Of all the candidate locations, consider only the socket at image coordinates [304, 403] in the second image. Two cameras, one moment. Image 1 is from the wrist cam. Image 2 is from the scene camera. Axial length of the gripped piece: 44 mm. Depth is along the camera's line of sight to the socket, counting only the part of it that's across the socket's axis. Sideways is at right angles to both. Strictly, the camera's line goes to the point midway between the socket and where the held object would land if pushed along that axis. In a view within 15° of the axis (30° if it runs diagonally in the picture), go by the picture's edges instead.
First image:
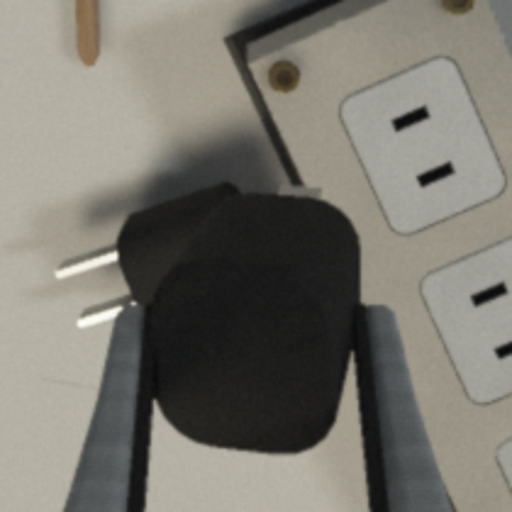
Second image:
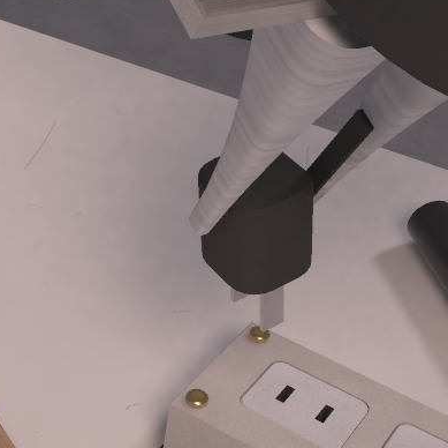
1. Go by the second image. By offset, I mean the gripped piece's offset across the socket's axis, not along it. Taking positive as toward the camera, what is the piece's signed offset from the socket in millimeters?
+20.2 mm
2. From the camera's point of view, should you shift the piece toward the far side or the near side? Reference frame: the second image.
The far side
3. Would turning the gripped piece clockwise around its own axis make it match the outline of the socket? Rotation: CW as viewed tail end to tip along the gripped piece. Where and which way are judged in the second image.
No
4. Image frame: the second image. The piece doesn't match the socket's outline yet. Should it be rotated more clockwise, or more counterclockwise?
It should be rotated more counterclockwise.
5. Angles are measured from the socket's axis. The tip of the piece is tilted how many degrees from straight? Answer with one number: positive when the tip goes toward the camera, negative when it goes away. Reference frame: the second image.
-9°
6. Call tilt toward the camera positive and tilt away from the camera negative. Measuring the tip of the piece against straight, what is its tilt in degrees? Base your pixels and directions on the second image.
-9°
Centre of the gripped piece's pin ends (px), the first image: (301, 228)
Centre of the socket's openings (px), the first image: (423, 146)
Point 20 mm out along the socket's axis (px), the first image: (442, 176)
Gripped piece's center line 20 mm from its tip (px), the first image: (279, 279)
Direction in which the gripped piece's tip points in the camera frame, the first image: [0.21, -0.16, 0.96]
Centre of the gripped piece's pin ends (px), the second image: (256, 311)
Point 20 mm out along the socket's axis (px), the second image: (317, 350)
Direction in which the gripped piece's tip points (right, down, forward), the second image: [0.08, 0.79, 0.61]
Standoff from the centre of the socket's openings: 43.4 mm
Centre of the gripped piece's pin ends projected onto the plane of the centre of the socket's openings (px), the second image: (232, 436)
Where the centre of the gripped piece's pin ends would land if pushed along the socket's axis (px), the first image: (289, 154)
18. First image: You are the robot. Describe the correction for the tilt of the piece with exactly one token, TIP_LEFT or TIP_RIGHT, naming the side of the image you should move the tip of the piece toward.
TIP_LEFT
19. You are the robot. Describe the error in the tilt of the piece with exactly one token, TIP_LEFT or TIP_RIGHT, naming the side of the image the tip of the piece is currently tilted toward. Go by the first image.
TIP_RIGHT
